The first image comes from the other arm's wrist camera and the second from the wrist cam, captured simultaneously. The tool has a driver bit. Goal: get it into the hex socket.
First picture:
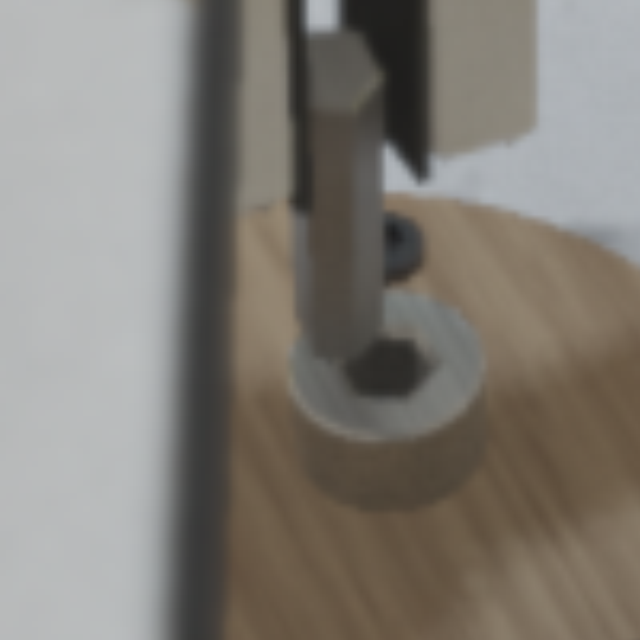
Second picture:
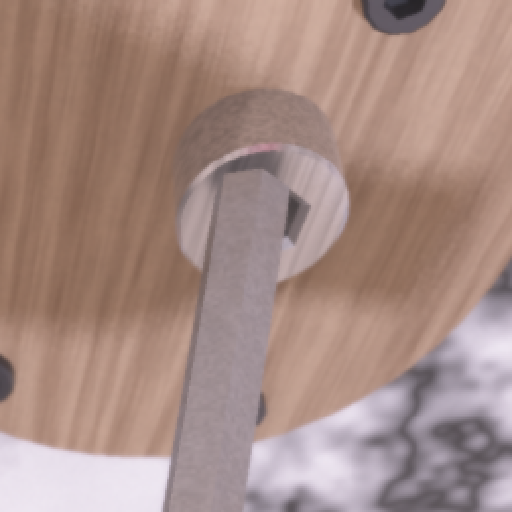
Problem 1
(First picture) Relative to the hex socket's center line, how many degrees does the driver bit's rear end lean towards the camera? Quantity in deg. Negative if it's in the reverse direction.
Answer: +22
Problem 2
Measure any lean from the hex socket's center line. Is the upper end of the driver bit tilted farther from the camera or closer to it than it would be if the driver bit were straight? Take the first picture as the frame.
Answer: closer
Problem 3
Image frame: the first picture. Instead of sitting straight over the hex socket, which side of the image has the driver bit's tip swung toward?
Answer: Left
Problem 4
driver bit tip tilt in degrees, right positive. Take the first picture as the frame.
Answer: -2
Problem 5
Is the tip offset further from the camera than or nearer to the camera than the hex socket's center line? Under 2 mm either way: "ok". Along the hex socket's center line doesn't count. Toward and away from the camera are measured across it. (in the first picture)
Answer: further
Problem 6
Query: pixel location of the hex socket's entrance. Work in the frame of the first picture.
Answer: (385, 361)
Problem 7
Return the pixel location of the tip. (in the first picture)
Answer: (339, 326)
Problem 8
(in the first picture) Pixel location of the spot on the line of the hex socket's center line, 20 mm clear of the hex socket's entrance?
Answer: (371, 174)
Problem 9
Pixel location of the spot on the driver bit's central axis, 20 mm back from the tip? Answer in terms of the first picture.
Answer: (336, 227)
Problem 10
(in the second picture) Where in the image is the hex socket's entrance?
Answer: (261, 221)
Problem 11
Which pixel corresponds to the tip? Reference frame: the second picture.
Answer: (252, 188)
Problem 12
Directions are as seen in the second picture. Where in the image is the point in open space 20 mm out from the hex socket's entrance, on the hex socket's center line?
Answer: (283, 379)
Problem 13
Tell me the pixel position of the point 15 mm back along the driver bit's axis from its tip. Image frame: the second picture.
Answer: (227, 346)
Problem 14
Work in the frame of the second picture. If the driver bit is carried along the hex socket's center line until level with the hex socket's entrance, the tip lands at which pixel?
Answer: (251, 180)
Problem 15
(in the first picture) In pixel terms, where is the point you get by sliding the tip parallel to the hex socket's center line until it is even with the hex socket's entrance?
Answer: (339, 336)
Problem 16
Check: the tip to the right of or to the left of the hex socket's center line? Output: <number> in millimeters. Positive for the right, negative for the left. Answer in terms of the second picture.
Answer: 0
